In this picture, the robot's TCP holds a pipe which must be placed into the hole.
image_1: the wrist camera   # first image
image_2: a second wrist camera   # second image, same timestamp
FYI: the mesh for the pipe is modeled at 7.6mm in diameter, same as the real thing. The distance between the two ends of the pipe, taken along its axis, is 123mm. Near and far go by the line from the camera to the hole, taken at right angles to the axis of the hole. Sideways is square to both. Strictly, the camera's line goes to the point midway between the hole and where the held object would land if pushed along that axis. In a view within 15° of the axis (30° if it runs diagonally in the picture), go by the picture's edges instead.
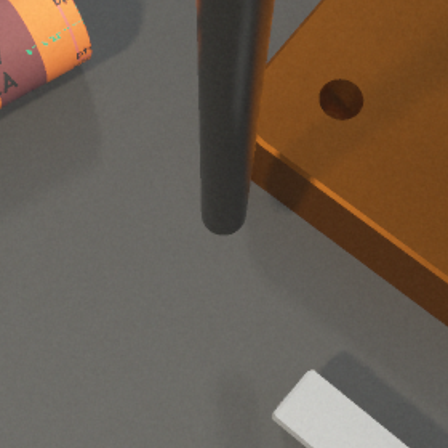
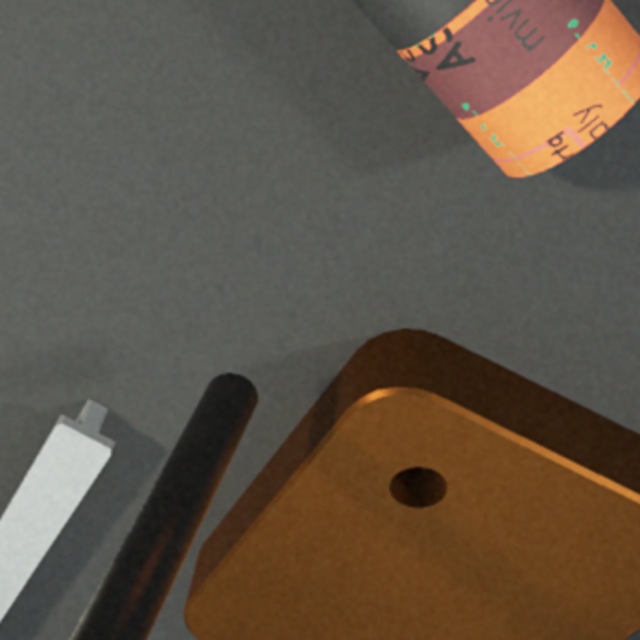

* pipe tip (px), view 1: (223, 213)
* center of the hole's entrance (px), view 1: (341, 99)
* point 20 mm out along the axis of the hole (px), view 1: (369, 42)
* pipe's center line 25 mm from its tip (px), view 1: (226, 166)
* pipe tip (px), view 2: (231, 395)
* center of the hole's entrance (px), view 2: (418, 487)
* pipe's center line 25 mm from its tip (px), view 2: (182, 492)
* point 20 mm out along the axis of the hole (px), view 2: (412, 580)
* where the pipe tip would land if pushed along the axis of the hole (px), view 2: (235, 381)
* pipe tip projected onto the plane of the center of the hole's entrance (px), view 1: (221, 221)
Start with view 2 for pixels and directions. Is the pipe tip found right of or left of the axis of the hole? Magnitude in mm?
left, 28 mm
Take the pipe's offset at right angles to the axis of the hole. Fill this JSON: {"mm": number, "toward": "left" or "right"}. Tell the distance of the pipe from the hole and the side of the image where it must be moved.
{"mm": 28, "toward": "right"}
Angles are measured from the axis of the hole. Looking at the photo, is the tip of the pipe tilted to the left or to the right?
To the right.
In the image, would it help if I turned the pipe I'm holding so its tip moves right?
No
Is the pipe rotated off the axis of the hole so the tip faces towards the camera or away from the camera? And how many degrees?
away, 4.5°
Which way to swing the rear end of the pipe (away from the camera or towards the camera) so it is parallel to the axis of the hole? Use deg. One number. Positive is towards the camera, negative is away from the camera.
-4.5
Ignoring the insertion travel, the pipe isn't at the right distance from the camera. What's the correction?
Move it farther from the camera.
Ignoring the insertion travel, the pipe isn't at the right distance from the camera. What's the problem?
It's too close to the camera.
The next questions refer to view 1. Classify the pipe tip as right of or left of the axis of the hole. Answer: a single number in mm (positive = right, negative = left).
-11
